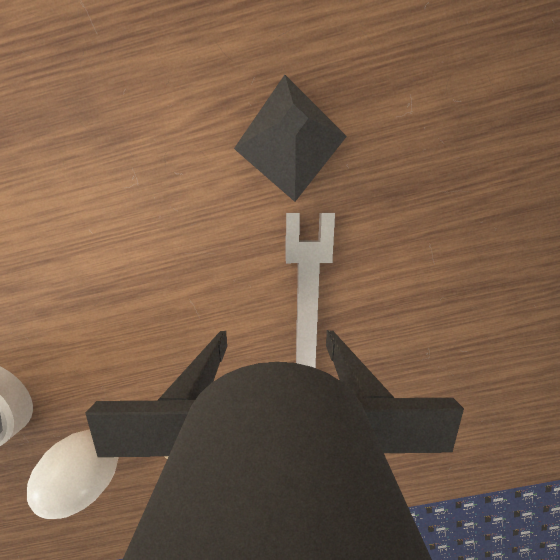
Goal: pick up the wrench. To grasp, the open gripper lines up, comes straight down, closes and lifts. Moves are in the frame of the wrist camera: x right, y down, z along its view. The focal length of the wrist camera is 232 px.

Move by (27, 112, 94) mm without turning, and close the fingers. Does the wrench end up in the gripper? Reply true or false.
false

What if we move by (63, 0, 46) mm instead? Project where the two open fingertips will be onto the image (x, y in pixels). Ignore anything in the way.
(318, 324) and (392, 323)

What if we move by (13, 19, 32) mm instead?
(254, 352) and (334, 351)

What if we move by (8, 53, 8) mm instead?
(242, 417) and (336, 416)

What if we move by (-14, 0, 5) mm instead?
(206, 336) and (303, 335)
